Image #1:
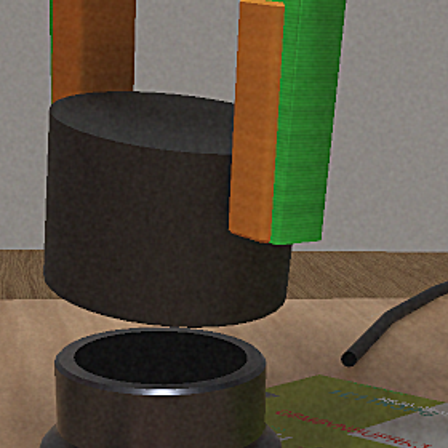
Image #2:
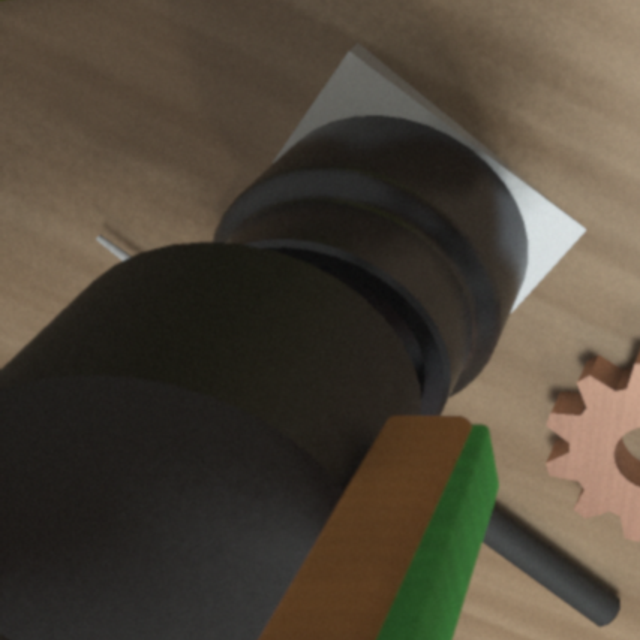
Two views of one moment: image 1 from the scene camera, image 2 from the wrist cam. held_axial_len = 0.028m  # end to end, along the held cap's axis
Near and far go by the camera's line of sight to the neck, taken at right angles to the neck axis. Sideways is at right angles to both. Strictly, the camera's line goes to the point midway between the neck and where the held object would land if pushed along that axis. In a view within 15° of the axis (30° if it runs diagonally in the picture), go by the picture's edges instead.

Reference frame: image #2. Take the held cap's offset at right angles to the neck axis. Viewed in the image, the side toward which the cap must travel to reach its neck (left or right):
Right

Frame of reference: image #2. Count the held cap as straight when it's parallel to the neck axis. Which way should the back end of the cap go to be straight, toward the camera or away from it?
Away from the camera, by 5°.

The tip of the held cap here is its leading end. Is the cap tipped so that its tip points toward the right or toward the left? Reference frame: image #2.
Its tip points toward the left.

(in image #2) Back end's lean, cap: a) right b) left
a

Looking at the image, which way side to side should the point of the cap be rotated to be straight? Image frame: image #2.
Right
